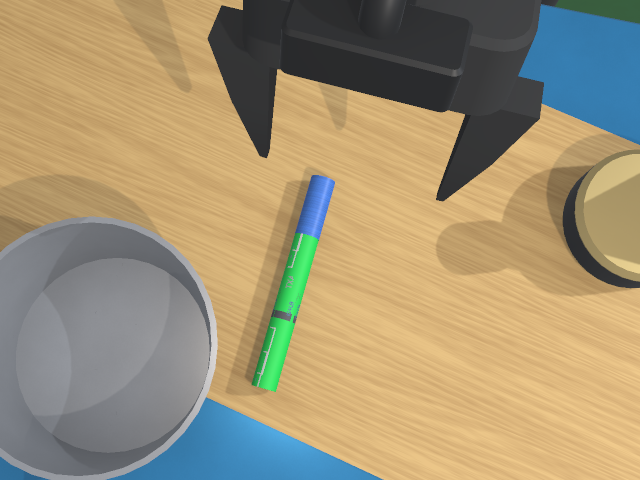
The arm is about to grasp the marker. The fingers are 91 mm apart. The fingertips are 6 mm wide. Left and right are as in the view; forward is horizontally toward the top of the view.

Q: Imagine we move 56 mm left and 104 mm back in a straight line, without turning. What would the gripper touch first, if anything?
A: Nothing
